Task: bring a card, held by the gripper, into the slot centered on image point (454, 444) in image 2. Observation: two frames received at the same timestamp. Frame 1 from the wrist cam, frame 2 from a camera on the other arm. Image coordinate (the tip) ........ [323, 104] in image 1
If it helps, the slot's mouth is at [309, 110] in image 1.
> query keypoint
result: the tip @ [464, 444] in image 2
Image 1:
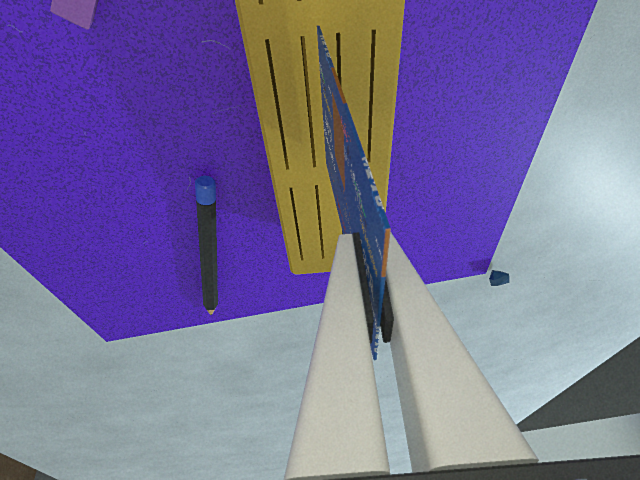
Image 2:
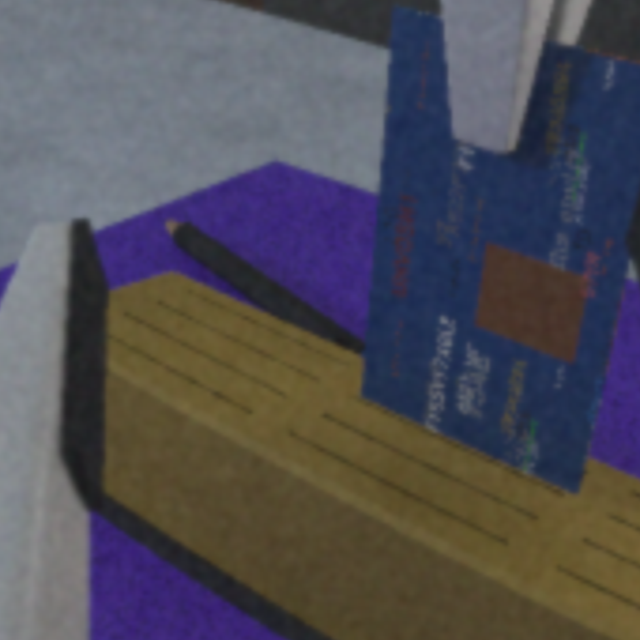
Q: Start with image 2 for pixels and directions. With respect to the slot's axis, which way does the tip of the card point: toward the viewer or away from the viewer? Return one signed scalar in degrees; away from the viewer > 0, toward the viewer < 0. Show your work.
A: If it were straight, the card would be seen about 60° from end-on
It's seen about 56° from end-on
Its tail end leans 60 - 56 = 4° toward the viewer, so its tip points away from the viewer
Answer: 4
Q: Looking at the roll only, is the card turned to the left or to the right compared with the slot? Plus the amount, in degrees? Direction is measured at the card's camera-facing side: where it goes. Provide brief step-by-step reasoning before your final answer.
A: Across its tip, its midline runs from [366, 398] to [571, 492]
Matched to the slot, that would run from [366, 398] to [571, 492]
So it's rolled about 0°
Answer: 0°
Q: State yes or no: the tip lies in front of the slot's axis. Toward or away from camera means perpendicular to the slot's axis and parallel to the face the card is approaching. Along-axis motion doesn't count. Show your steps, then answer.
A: Image 2: tip at [464, 444], slot at [454, 444]
Image 1: tip at [323, 104], slot at [309, 110]
Let g be the gap along the axis, d the offset away from image 2's camera, and s the offset to the right in image 2
s ≈ 2.1 mm
In image 2 it looks 0.5 mm out along the axis: 0.87 g + 0.5 d = 0.5
In image 1 it looks 5.1 mm across the axis (right is positive): -0.89 d - 0.45 s = 5.1
Solving: g = 4.5 mm, d = -6.8 mm
Answer: Yes
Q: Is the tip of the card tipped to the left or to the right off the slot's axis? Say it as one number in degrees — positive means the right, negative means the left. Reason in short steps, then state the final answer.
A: Tip at [464, 444]
50 mm back along its center line: [497, 222]
If it were straight, that would be at [508, 217]
The difference has a component of 10.3 px to the left
At about 5.29 px/mm, that's 10.3 / 5.29 = 1.9 mm
Its tail end leans asin(1.9 / 50) = 2° that way, so its tip points to the right
Answer: 2
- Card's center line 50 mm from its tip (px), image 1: [349, 199]
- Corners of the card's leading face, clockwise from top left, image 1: [316, 30], [319, 29], [328, 160], [325, 160]
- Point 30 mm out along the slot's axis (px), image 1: [313, 160]
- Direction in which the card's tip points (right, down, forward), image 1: [-0.14, -0.75, 0.64]
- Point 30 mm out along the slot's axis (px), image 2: [479, 318]
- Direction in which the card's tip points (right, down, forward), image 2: [-0.03, 0.92, 0.39]
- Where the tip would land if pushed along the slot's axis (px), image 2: [460, 462]
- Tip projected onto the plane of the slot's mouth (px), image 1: [322, 97]
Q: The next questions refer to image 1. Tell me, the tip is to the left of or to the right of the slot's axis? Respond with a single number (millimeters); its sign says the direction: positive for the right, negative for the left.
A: 5.3
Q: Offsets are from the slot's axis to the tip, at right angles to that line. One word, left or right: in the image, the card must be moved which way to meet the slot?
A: left
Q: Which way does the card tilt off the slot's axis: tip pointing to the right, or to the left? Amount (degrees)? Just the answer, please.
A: Left, 5°
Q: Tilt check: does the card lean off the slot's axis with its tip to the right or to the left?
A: Left
